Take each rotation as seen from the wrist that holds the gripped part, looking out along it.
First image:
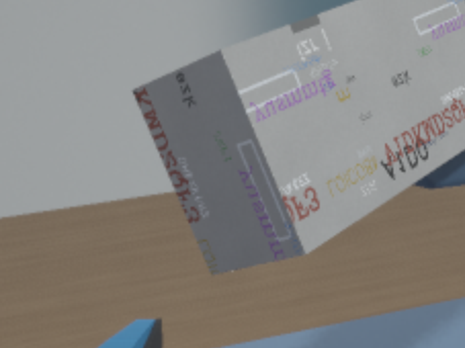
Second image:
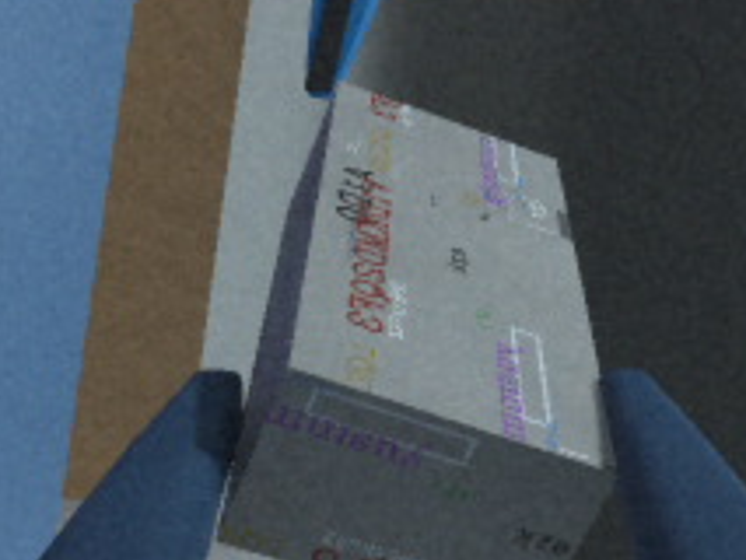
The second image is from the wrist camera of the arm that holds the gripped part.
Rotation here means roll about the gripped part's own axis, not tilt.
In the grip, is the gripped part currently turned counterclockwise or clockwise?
Clockwise
